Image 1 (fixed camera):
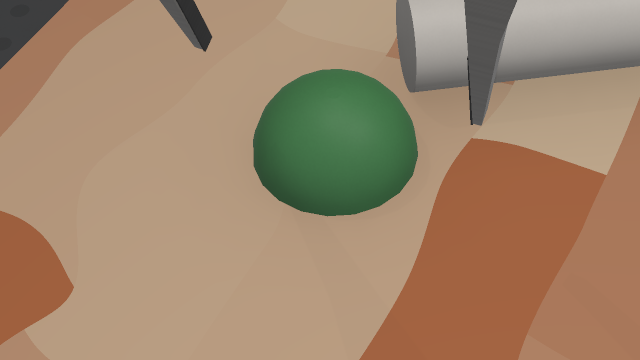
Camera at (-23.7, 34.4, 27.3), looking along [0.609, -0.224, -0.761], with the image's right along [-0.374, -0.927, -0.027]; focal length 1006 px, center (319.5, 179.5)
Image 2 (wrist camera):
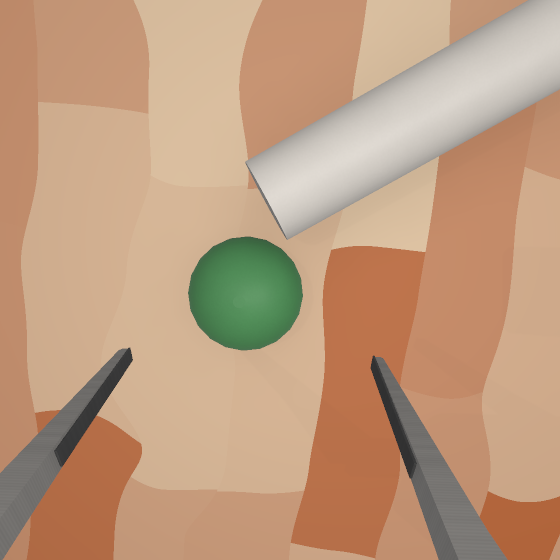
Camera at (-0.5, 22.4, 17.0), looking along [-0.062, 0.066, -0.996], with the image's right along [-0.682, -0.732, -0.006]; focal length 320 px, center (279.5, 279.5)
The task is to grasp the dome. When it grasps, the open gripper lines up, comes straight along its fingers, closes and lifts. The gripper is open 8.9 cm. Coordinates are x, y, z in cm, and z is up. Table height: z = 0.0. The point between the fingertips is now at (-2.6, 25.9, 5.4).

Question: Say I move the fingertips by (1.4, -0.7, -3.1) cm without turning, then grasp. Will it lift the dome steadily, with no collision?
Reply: No.
